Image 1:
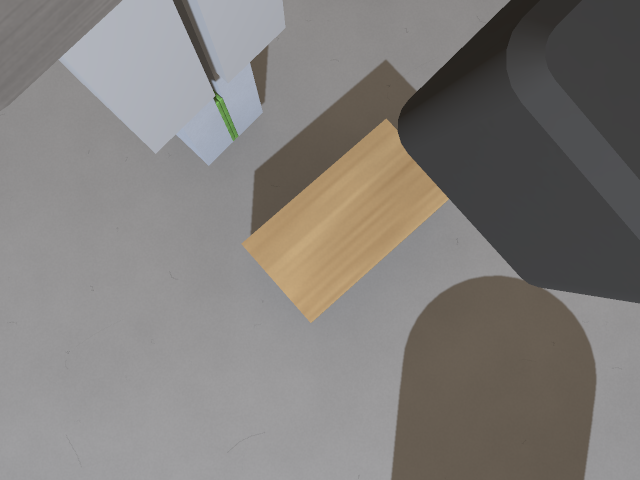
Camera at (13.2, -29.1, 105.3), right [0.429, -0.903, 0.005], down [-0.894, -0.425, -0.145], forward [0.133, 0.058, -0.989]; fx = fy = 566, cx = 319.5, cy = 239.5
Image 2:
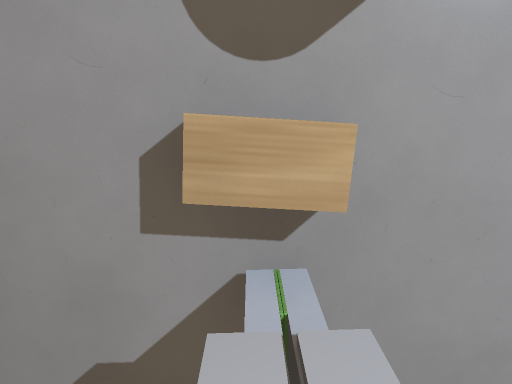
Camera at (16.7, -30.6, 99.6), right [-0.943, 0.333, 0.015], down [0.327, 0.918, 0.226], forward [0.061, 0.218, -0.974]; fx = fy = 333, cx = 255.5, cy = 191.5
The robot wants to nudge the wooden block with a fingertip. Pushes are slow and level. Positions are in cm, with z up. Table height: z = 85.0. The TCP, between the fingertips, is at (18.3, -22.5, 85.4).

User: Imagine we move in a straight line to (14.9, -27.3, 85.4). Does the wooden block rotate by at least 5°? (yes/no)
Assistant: yes

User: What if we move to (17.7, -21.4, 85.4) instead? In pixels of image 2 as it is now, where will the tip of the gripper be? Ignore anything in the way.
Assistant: (296, 308)

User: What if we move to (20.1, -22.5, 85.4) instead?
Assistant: (240, 303)
